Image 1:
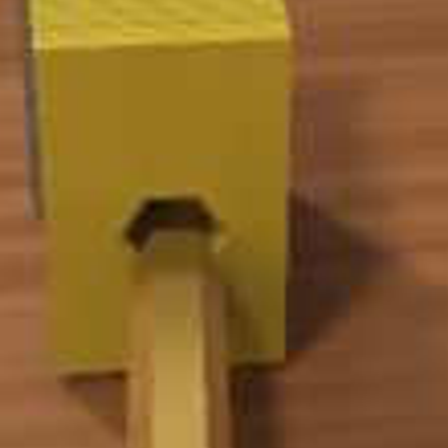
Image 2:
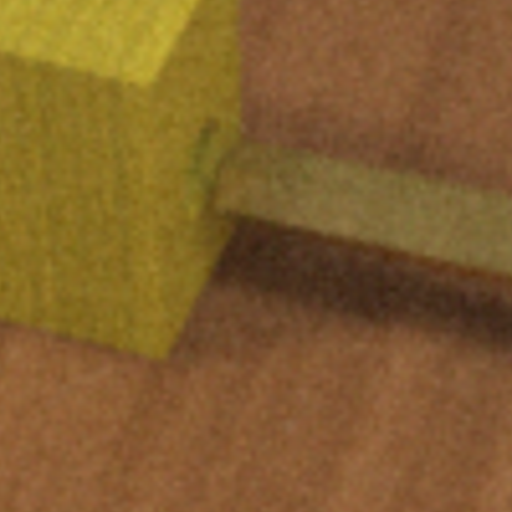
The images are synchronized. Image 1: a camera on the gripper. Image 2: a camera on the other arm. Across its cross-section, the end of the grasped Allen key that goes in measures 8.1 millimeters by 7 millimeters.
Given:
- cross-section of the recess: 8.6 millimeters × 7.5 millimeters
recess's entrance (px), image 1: [173, 238]
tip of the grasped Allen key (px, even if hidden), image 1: [176, 261]
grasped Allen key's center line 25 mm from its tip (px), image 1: [179, 420]
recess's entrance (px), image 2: [202, 167]
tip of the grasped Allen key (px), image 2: [229, 179]
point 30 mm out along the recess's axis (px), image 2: [510, 243]
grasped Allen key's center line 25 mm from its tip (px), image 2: [479, 234]
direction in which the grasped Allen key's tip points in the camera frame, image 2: [-0.92, -0.23, 0.31]
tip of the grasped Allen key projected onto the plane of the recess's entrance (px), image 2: [202, 172]
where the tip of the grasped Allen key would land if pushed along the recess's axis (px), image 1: [173, 244]

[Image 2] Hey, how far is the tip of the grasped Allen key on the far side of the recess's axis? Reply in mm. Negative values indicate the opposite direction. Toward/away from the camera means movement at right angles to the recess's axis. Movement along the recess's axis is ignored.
0

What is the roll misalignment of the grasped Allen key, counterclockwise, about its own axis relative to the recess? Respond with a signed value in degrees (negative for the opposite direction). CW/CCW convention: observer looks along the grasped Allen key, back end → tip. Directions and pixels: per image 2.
-1

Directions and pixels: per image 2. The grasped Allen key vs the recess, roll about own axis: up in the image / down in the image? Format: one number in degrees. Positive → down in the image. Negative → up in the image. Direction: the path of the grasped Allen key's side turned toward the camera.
-1

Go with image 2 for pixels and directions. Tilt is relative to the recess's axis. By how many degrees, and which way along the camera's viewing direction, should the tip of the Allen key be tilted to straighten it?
7° toward the camera

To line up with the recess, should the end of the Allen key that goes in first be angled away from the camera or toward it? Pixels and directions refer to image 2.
toward

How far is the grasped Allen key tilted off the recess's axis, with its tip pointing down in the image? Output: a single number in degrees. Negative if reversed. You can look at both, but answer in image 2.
1

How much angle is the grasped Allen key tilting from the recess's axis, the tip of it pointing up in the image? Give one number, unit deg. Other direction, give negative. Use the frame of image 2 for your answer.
-1
